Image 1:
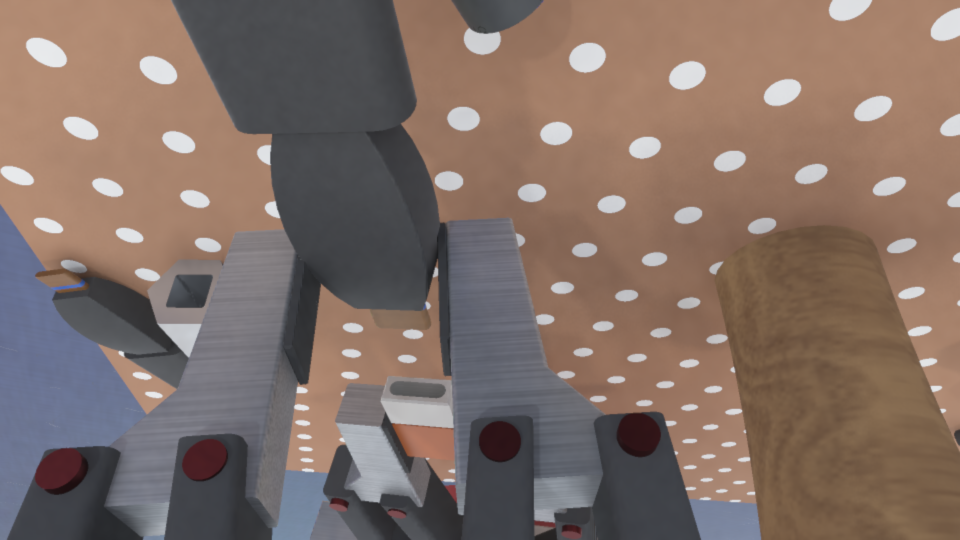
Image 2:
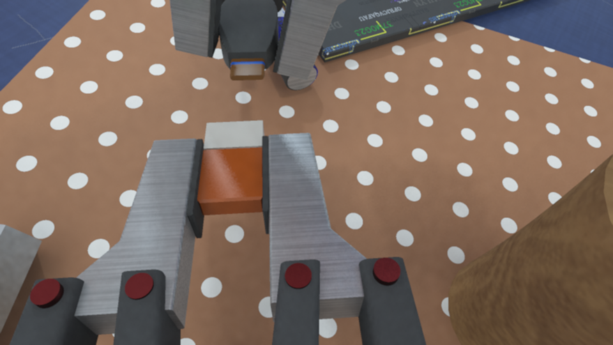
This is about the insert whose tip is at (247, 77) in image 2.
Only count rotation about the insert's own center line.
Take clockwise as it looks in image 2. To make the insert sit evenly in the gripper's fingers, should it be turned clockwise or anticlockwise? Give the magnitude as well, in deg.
Clockwise, 12 deg
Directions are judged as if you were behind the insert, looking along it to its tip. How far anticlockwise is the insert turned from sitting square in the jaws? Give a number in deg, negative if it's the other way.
-12
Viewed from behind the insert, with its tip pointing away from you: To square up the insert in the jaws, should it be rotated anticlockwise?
Yes
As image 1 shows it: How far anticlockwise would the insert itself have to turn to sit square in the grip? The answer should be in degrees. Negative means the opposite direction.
12
